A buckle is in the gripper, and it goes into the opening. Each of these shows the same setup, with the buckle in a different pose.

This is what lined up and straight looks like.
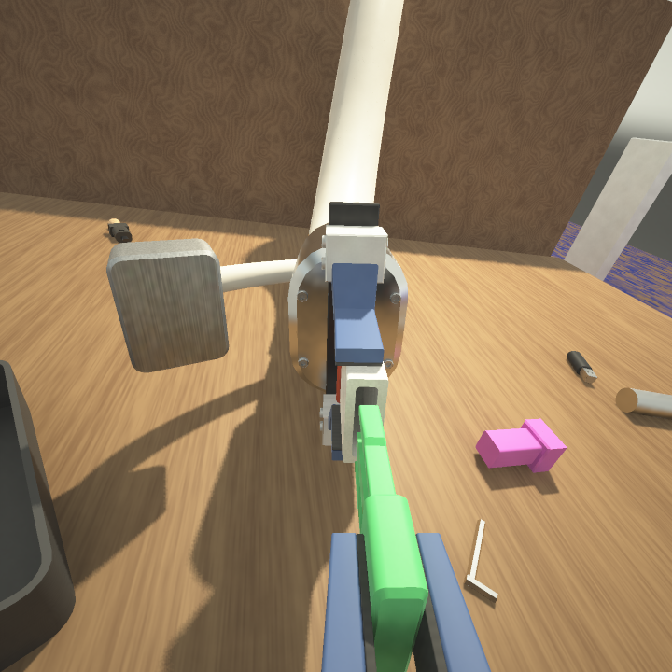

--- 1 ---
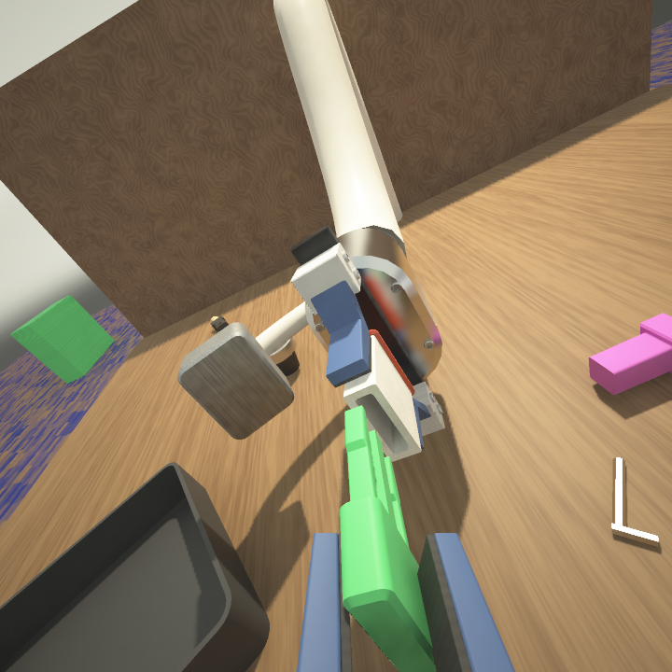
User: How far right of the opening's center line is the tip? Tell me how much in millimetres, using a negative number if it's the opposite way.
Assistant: -5

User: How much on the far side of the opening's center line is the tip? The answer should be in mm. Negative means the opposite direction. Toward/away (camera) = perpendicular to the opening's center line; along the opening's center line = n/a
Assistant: -7

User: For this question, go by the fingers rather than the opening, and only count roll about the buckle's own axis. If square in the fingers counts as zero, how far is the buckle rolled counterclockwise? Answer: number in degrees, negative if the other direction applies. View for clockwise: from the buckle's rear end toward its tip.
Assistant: +26

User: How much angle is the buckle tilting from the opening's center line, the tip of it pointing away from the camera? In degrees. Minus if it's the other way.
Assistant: +1

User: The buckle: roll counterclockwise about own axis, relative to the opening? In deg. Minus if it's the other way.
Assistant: -8

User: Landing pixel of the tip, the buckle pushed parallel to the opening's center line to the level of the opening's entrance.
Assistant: (369, 408)

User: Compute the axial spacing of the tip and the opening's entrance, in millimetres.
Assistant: 12 mm
